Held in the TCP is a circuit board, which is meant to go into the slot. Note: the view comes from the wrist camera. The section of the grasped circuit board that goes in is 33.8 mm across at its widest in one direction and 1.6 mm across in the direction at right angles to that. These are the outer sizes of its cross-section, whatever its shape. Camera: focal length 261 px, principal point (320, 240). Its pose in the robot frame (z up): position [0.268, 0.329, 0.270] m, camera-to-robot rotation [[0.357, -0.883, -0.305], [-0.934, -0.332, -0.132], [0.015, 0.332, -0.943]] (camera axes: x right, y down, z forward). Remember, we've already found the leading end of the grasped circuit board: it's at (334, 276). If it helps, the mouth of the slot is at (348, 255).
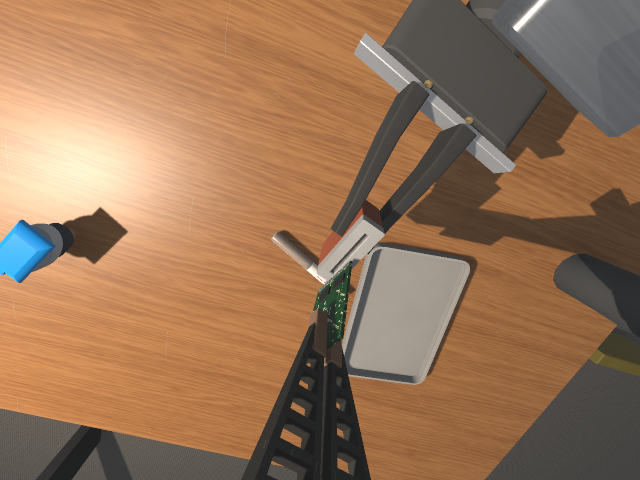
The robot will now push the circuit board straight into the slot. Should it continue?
Not yet. Tilt the circuit board's tail end 4° right and 2° closer to the camera, pivoting on its leading end. Move the circuit board 8 mm right and 16 mm closer to the camera. Then push it straight in.
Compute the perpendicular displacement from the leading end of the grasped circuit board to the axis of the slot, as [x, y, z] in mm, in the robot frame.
[17.4, -1.9, 3.8]
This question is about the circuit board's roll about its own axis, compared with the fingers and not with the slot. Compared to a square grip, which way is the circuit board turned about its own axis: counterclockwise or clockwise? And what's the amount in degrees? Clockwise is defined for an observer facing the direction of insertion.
6° counterclockwise
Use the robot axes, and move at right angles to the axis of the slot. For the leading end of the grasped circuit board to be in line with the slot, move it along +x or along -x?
+x
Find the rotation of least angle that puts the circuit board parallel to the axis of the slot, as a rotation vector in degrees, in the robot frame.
[3, 3, 0]
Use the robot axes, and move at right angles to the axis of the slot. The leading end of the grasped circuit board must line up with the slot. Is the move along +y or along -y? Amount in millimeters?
2 mm -y
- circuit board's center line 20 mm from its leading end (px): (330, 298)
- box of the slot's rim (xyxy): [330, 234, 368, 274]
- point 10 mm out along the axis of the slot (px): (348, 264)
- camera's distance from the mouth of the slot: 16.1 cm
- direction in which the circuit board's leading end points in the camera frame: [0.17, -0.52, 0.84]
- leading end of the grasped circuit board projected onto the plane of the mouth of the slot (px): (334, 275)
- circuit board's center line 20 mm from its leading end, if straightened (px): (332, 297)
